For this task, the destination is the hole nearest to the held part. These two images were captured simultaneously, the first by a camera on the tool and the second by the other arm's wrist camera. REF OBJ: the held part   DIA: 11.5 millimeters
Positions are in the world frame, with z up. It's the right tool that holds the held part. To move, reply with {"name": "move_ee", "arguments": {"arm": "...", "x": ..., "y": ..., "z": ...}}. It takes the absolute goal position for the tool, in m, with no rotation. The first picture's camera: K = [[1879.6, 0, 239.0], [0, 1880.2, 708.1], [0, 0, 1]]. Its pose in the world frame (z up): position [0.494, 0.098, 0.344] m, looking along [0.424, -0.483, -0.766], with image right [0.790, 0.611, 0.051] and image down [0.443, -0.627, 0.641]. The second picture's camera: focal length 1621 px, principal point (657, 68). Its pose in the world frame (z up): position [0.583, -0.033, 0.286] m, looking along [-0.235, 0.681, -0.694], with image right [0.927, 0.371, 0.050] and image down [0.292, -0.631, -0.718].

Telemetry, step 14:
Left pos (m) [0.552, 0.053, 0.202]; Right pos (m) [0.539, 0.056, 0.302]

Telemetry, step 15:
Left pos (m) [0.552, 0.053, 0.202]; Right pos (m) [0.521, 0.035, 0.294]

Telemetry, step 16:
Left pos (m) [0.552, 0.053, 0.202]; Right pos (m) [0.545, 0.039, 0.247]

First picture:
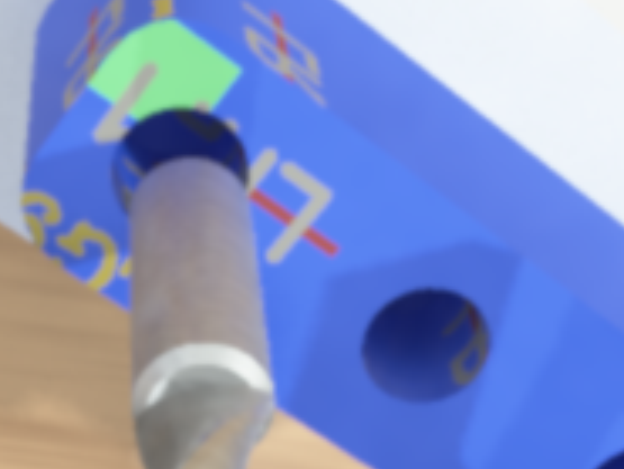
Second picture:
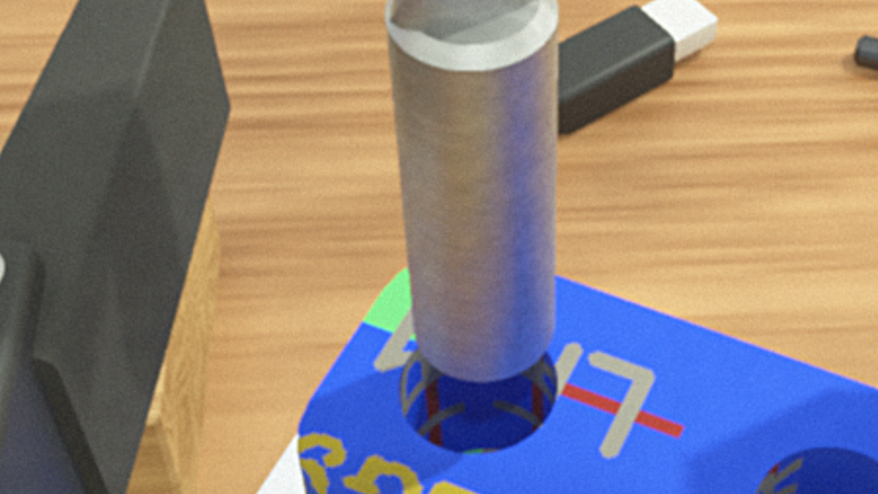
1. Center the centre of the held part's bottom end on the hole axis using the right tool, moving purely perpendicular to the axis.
{"name": "move_ee", "arguments": {"arm": "right", "x": 0.544, "y": 0.039, "z": 0.247}}
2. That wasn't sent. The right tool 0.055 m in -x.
{"name": "move_ee", "arguments": {"arm": "right", "x": 0.490, "y": 0.039, "z": 0.247}}
